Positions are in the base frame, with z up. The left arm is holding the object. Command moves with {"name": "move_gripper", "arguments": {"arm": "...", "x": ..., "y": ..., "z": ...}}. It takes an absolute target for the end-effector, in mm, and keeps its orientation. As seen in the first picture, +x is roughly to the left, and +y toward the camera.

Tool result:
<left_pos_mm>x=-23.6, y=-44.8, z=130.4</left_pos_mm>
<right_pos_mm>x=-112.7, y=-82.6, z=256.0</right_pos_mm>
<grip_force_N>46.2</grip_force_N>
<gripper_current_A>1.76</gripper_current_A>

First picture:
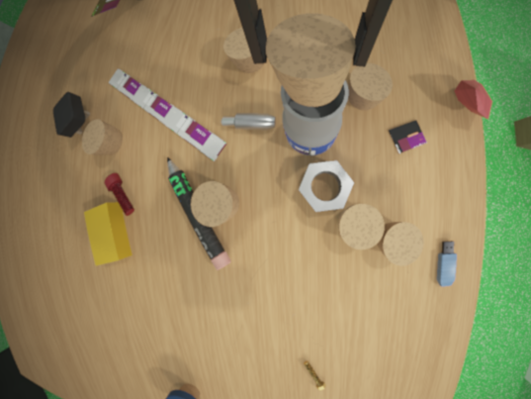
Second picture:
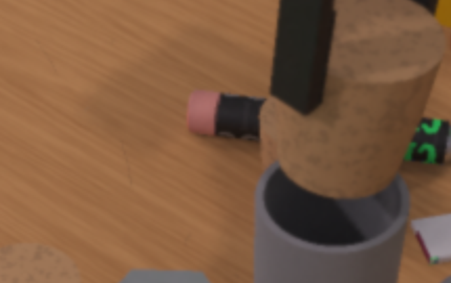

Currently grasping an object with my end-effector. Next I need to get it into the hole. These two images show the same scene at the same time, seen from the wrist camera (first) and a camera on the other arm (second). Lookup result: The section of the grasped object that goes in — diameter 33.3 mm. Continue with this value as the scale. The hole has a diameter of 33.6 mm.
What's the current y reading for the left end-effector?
-44.8

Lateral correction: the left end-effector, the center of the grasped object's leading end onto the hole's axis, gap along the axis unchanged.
{"name": "move_gripper", "arguments": {"arm": "left", "x": -24.7, "y": -45.1, "z": 130.4}}
